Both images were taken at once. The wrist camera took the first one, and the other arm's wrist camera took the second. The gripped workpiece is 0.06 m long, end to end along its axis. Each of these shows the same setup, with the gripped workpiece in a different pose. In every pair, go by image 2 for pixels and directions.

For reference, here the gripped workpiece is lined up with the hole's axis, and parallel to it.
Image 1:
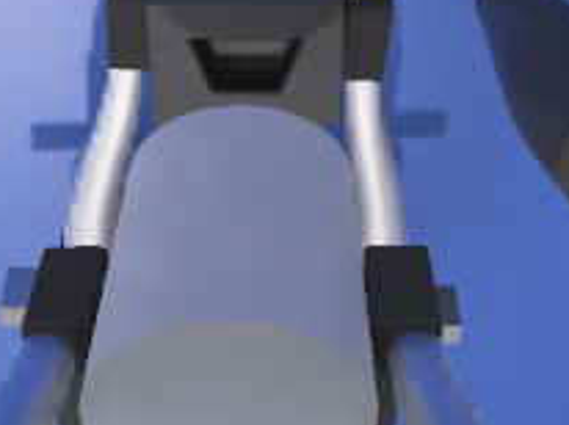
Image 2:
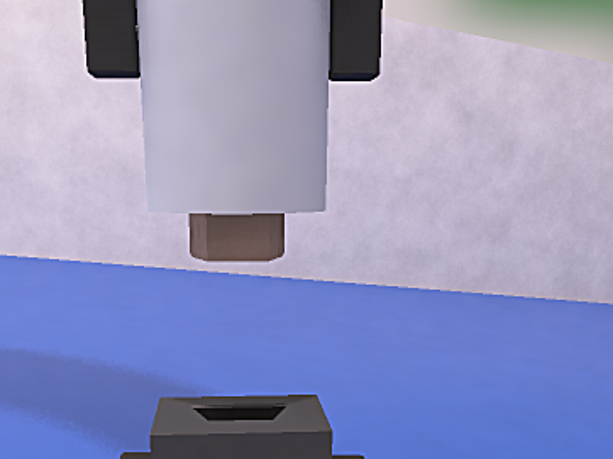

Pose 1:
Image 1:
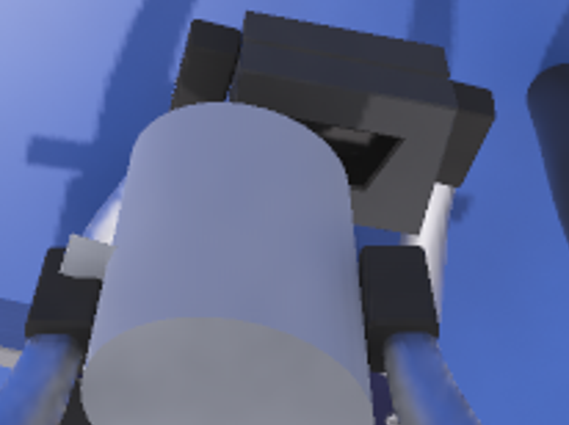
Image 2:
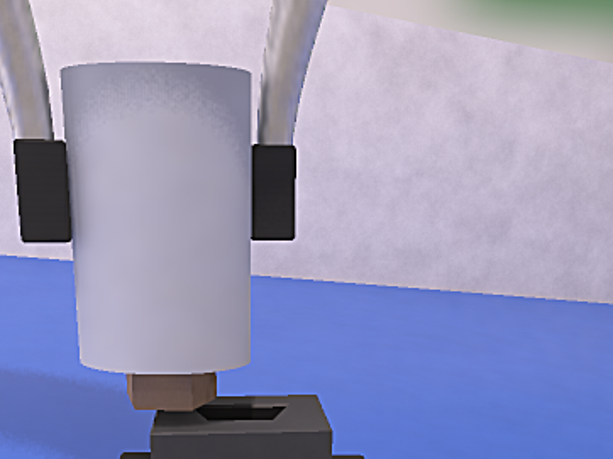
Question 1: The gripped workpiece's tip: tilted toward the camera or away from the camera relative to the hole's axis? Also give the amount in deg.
1° toward
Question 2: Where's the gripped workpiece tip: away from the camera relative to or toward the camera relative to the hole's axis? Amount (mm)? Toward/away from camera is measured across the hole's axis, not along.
0.2 mm toward
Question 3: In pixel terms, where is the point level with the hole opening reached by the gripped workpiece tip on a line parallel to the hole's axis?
(167, 414)
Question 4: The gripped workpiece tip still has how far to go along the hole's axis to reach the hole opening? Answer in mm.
2.1 mm
